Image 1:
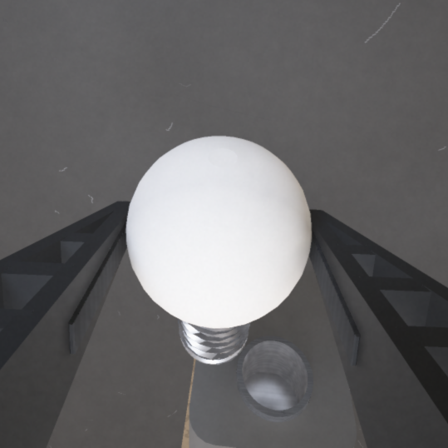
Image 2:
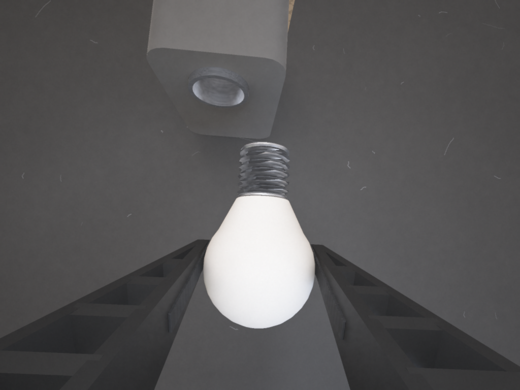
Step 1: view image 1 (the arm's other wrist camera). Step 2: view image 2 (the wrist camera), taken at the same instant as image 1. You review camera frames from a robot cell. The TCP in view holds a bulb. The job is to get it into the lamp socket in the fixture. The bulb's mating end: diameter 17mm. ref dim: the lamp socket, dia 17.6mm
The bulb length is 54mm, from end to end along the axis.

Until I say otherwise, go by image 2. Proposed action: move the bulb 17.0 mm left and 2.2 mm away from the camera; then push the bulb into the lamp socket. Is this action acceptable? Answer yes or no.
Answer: No. Tilt the bulb's tail end 4° away from the camera, pivoting on its leading end. Then make that move, and guide it straight in.
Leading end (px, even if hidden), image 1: (213, 329)
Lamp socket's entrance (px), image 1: (274, 373)
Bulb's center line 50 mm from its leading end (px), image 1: (221, 175)
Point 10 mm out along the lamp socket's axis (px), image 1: (279, 352)
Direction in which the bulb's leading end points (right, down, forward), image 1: [-0.04, 0.81, 0.59]
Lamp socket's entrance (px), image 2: (218, 93)
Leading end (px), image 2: (265, 151)
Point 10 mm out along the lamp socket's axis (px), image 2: (216, 121)
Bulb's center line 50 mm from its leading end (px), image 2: (257, 310)
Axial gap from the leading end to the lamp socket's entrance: 19.7 mm
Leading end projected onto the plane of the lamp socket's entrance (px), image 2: (268, 95)
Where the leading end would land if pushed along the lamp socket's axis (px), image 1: (211, 371)

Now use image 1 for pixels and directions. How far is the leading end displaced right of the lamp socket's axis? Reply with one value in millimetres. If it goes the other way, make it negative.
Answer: -16.8
